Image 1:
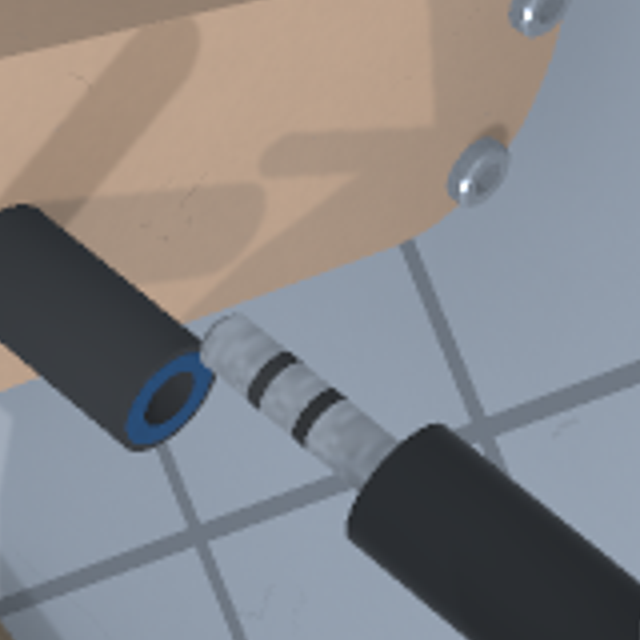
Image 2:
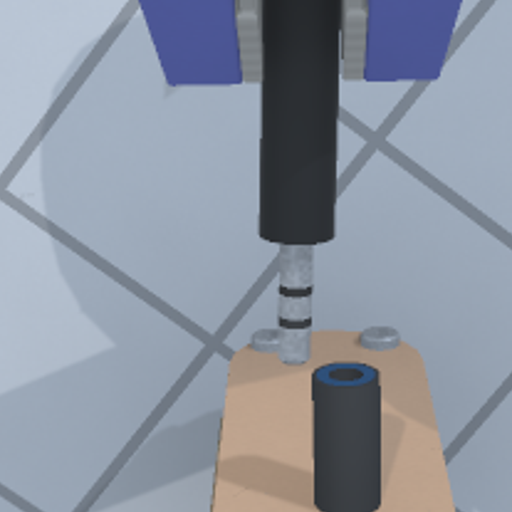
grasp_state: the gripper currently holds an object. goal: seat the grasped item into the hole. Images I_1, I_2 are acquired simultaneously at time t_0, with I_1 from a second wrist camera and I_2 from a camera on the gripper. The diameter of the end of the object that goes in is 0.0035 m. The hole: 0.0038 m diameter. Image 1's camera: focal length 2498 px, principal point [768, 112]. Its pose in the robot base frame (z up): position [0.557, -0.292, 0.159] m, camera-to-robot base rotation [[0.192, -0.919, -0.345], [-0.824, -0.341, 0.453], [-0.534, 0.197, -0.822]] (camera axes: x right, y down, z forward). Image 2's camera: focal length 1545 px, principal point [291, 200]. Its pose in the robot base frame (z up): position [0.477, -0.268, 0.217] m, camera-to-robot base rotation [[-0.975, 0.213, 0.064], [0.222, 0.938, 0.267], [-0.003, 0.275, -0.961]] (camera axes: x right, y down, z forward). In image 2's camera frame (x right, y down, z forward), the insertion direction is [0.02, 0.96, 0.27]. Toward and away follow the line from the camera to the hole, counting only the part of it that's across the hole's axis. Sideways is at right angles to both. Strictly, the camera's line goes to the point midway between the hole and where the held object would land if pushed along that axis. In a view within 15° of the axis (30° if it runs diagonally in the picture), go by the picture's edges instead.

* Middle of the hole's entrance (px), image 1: [169, 398]
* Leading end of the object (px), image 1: [217, 334]
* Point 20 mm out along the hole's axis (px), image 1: [421, 606]
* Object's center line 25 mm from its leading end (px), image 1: [549, 607]
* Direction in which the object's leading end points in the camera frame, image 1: [-0.77, -0.55, 0.33]
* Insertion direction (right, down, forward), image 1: [-0.77, -0.52, 0.37]
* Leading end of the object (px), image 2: [293, 361]
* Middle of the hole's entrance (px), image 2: [345, 374]
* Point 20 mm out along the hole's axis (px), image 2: [343, 194]
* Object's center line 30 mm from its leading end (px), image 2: [300, 83]
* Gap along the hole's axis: 1.5 mm
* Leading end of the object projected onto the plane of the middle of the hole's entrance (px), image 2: [294, 374]
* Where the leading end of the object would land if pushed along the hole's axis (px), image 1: [199, 319]
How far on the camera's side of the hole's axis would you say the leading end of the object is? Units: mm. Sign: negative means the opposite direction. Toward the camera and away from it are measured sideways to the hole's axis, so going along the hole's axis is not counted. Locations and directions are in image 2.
-0.4
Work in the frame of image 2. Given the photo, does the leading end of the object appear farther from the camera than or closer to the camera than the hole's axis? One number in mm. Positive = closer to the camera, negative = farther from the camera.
-0.4
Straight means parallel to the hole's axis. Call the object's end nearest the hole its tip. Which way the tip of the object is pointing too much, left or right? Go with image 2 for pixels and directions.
It points too much to the left.
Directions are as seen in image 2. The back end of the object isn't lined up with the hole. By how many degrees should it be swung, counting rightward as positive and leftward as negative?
-2.5°
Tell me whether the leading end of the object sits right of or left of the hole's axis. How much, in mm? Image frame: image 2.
Left, 5.5 mm
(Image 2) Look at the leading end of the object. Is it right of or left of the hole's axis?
Left
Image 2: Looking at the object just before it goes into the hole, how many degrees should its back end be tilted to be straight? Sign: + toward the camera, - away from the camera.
+2.0°
